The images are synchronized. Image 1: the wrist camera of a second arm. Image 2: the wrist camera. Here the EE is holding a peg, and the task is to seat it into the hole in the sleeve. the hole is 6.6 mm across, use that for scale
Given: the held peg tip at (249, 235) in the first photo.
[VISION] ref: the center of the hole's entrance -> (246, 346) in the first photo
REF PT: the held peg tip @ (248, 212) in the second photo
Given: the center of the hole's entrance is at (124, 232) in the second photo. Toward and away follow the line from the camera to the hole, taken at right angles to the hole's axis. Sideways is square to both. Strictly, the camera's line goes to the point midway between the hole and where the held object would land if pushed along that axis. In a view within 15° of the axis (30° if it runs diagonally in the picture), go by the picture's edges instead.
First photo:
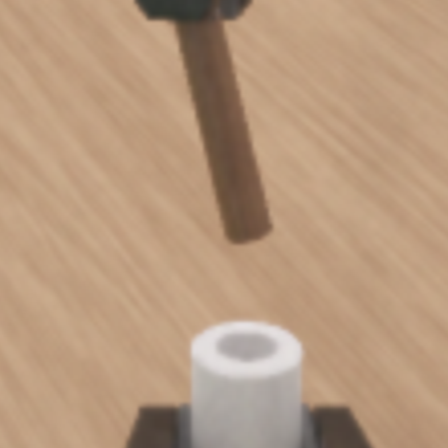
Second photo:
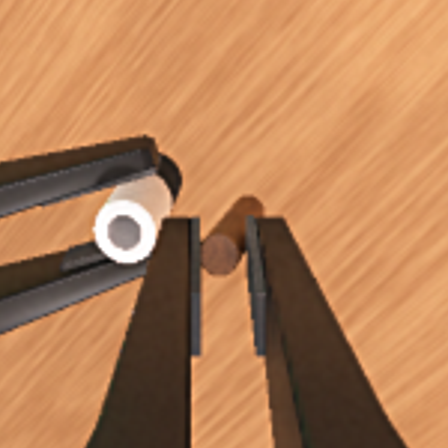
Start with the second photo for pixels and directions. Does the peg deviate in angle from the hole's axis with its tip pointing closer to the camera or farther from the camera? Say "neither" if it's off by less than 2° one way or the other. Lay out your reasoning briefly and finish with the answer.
If it were straight, the peg would be seen about 25° from end-on
It's seen about 11° from end-on
Its rear end leans 25 - 11 = 14° closer to the camera, so its tip points farther from the camera
Answer: Farther
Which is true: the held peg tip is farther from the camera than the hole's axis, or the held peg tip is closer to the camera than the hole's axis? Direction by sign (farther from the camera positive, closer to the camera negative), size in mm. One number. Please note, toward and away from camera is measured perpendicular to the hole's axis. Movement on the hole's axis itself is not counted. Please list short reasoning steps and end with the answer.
The second photo: tip at (248, 212), hole at (124, 232)
The first photo: tip at (249, 235), hole at (246, 346)
Let g be the gap along the axis, d the offset away from the second photo's camera, and s the offset to the right in the second photo
s ≈ 18.5 mm
In the second photo it looks -13.6 mm out along the axis: 0.48 g + 0.87 d - 0.09 s = -13.6
In the first photo it looks 12.4 mm out along the axis: 0.89 g - 0.28 d + 0.35 s = 12.4
Solving: g = 2.0 mm, d = -14.8 mm
Answer: -14.8
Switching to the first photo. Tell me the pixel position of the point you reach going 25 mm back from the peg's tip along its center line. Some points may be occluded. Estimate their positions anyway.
(200, 34)
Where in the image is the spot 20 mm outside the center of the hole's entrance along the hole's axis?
(248, 157)
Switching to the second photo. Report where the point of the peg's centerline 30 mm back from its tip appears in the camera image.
(225, 246)
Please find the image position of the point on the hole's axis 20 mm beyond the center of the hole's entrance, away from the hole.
(92, 287)
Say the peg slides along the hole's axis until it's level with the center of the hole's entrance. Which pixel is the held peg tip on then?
(249, 207)
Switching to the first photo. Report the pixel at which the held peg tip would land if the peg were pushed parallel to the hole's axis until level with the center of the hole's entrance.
(249, 252)
